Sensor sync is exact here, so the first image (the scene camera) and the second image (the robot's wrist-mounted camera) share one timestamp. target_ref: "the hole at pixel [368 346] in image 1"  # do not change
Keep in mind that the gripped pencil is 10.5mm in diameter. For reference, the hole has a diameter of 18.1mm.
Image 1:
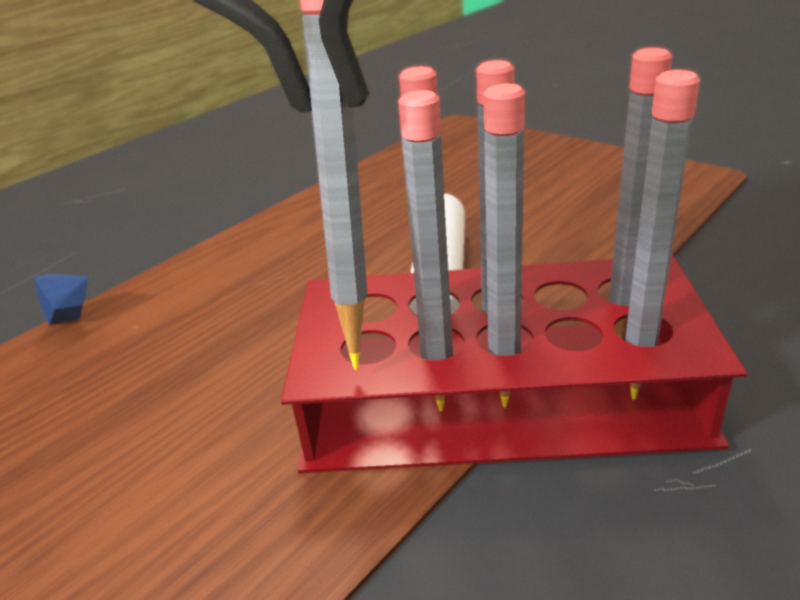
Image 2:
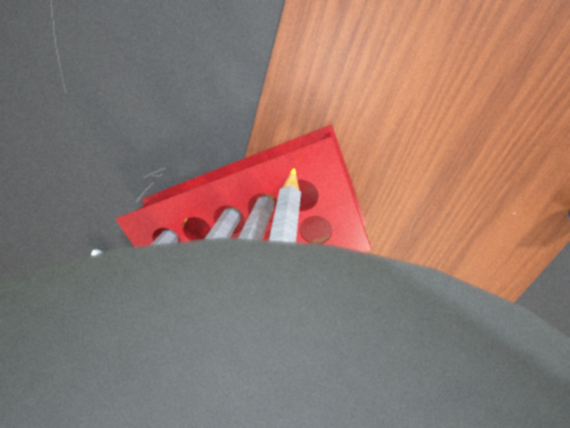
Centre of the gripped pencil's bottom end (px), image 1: (355, 368)
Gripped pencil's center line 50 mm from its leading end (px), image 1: (341, 208)
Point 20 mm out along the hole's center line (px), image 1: (361, 295)
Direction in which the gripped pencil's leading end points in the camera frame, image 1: [0.05, 0.91, 0.42]
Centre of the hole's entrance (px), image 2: (301, 195)
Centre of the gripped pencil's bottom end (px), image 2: (293, 169)
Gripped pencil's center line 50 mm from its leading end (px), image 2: (283, 234)
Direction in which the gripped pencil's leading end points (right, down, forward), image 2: [0.10, -0.58, 0.81]
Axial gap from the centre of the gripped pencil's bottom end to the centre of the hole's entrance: 4.2 mm
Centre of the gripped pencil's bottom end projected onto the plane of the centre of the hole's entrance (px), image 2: (294, 167)
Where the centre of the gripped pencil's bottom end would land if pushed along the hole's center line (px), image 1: (357, 379)
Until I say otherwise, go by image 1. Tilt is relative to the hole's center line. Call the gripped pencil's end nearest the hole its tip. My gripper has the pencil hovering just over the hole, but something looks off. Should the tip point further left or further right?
Further right.
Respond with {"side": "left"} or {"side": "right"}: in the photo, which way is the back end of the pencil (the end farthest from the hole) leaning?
{"side": "right"}
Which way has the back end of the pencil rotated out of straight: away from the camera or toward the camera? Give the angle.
Away from the camera, 9°
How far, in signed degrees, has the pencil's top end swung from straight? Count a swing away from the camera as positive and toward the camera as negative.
+9°
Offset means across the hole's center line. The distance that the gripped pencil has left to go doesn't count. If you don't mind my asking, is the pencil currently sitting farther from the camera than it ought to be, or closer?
closer
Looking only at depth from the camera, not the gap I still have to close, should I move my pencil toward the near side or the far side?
Toward the far side.
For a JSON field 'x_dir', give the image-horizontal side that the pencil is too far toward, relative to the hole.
left
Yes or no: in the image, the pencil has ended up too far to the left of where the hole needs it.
Yes
